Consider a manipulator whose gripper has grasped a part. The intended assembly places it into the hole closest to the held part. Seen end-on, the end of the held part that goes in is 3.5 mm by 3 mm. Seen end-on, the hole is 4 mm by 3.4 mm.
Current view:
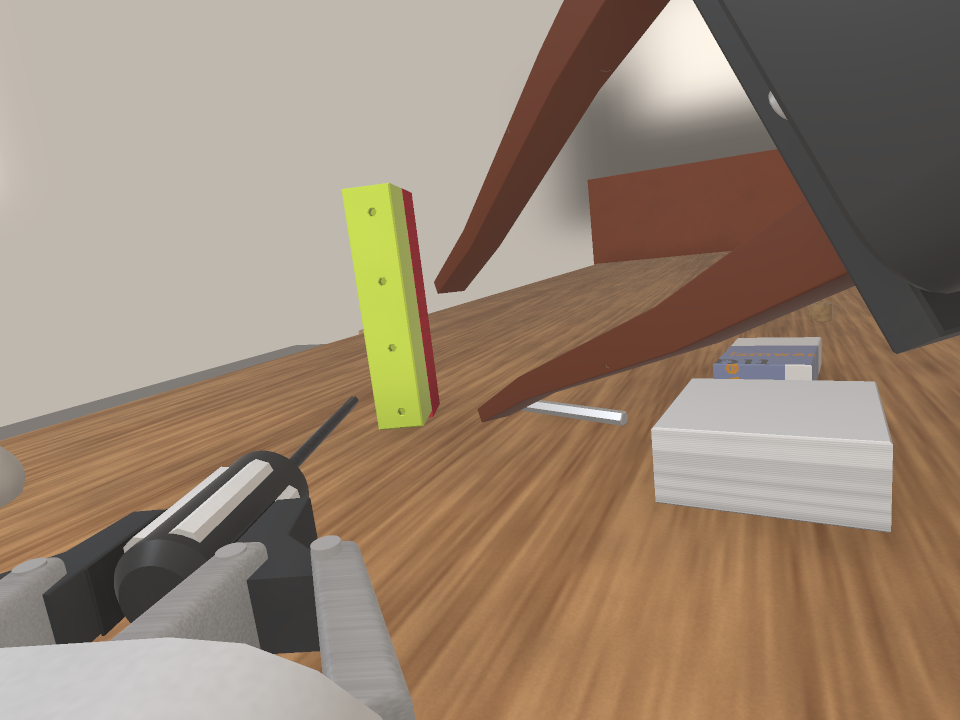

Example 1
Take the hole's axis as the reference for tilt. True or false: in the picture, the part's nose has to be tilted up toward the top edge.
False
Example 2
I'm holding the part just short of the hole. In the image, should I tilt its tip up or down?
Down
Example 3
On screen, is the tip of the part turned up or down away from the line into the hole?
up
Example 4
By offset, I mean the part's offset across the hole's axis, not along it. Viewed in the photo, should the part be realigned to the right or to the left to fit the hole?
Left
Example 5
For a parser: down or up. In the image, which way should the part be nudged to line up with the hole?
up
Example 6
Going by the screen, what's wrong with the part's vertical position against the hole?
It's low
